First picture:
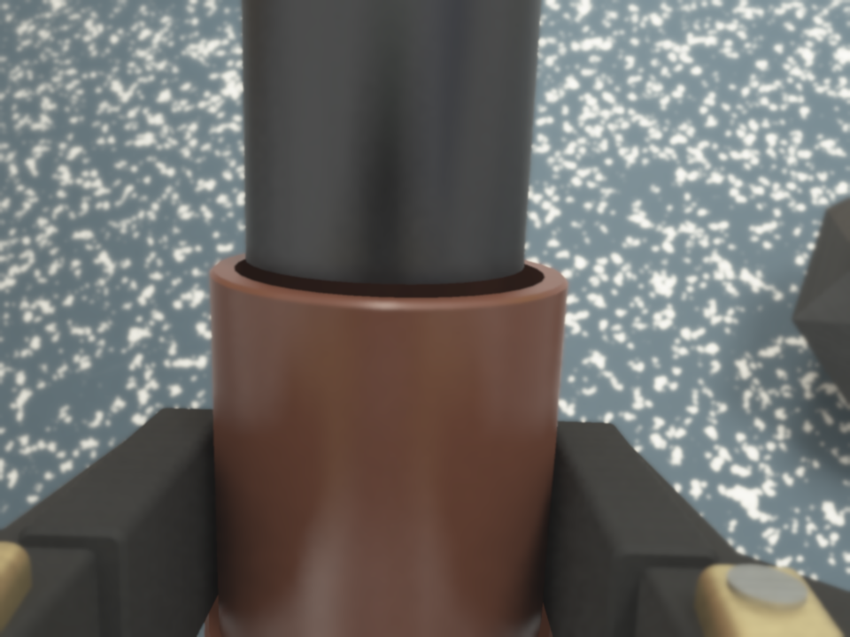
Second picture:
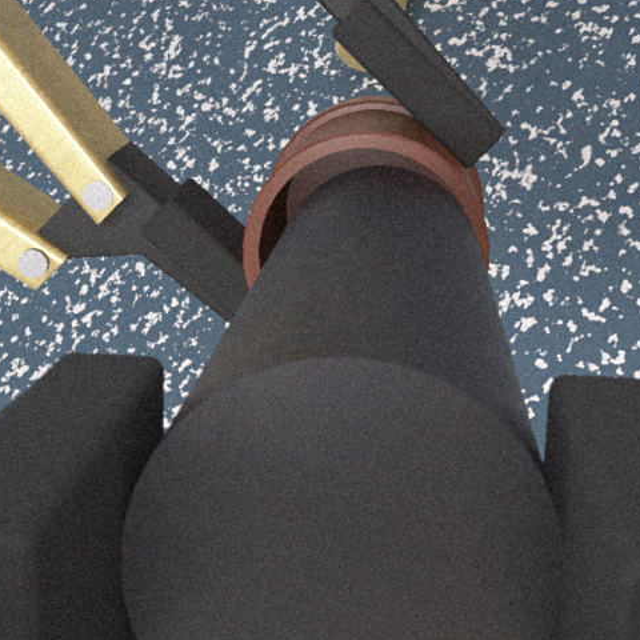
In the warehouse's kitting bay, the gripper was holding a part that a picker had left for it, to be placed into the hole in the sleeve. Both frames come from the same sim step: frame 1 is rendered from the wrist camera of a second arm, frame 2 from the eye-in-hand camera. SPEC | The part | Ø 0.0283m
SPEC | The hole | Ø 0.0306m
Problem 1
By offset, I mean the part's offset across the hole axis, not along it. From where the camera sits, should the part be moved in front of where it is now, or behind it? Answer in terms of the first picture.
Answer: in front
